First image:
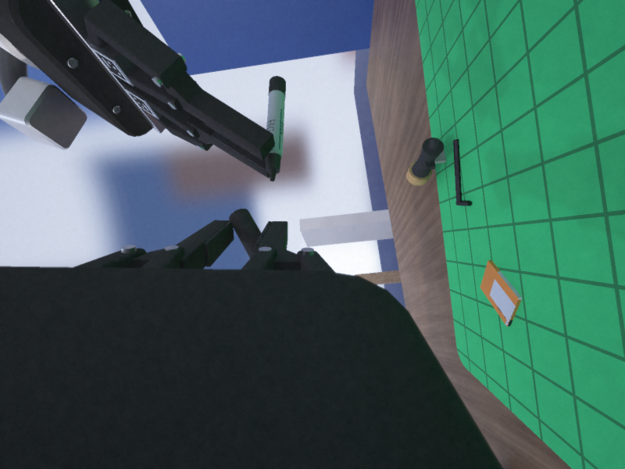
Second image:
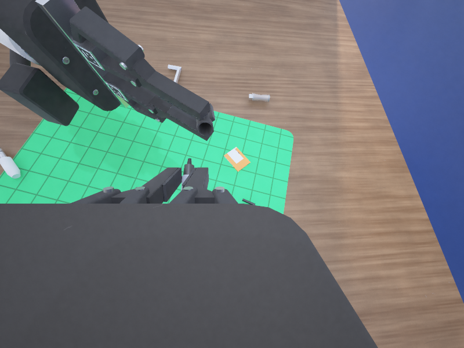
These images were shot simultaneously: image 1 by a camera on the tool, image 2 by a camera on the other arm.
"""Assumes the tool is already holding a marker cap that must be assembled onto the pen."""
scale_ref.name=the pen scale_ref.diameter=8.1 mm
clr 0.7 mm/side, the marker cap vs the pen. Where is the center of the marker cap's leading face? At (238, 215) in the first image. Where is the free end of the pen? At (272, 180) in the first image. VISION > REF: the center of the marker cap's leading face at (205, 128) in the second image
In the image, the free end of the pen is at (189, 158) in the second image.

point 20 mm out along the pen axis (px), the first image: (270, 216)
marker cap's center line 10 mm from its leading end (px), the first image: (246, 229)
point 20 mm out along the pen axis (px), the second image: (191, 135)
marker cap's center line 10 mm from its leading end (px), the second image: (204, 122)
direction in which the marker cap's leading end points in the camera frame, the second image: [0.14, 0.64, -0.75]
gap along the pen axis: 14.6 mm
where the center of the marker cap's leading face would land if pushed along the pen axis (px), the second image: (204, 148)
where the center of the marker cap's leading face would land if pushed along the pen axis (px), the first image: (240, 190)

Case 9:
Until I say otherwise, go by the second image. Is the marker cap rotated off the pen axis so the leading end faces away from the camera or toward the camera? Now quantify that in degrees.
toward, 33°

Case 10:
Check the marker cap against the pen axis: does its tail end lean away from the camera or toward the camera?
away

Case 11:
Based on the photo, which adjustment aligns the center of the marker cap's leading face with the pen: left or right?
left

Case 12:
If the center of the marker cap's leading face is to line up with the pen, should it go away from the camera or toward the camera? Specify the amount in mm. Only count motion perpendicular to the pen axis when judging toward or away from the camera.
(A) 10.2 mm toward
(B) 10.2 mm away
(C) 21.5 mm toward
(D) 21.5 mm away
D

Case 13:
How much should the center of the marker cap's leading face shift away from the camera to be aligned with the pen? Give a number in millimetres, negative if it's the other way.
21.5

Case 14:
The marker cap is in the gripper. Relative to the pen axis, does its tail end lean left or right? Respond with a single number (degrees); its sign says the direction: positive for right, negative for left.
-3

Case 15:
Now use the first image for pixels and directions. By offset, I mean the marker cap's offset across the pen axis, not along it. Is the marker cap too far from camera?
Yes

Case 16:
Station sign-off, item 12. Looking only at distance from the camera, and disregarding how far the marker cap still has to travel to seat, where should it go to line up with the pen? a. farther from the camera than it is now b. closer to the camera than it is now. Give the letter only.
b

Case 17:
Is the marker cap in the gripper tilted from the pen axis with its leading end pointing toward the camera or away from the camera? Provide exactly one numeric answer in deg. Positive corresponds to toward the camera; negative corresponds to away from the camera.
-17

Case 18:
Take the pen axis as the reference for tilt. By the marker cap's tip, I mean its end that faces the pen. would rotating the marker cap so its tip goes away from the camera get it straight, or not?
no
